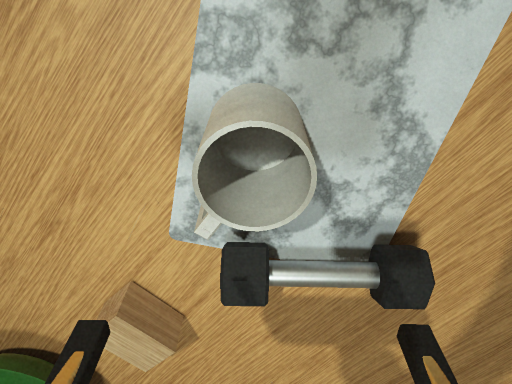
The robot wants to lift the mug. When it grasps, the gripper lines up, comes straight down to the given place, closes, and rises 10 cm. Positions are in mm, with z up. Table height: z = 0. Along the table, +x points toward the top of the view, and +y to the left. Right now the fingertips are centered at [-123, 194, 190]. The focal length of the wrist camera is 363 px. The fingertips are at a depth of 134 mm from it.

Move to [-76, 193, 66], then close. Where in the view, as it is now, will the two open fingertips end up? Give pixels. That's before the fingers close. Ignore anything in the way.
[168, 101] and [346, 104]

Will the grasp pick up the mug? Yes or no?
No

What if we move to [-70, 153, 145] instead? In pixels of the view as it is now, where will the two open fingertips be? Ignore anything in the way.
[225, 146] and [490, 150]

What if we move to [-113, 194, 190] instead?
[104, 308] and [402, 312]

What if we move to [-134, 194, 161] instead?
[137, 289] and [371, 292]

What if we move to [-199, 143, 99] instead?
[253, 293] and [407, 295]

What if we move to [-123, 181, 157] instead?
[165, 266] and [403, 269]
